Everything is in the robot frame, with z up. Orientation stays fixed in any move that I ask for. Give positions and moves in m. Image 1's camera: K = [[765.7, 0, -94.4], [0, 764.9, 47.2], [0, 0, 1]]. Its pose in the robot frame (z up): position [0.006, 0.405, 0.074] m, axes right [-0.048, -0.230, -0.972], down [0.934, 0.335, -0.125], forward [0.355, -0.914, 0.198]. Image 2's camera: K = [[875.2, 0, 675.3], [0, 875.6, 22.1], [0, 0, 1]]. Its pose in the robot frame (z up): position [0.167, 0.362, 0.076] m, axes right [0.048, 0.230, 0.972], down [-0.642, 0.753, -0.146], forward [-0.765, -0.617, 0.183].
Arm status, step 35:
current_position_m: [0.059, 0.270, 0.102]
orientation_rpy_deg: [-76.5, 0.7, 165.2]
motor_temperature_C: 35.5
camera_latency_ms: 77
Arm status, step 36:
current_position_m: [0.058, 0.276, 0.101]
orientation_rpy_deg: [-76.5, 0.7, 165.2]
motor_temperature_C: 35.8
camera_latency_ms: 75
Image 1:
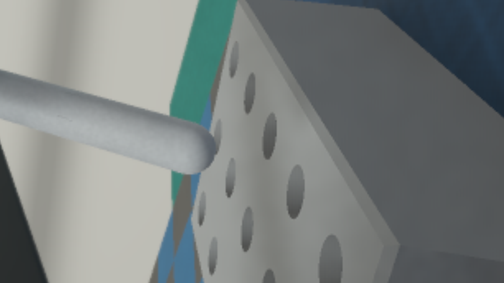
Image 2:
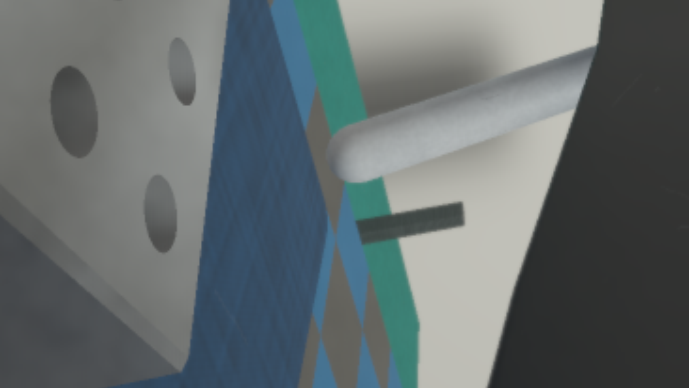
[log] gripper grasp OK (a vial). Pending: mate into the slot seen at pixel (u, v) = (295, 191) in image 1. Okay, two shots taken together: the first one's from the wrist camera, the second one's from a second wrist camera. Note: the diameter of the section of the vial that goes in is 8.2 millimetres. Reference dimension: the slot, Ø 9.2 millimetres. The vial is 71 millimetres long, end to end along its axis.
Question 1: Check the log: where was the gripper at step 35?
[0.059, 0.270, 0.102]

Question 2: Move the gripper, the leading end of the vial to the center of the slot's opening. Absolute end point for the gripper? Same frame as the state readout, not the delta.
[0.068, 0.265, 0.085]

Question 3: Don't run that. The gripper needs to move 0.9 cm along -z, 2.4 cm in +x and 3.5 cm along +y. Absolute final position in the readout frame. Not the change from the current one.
[0.082, 0.311, 0.092]
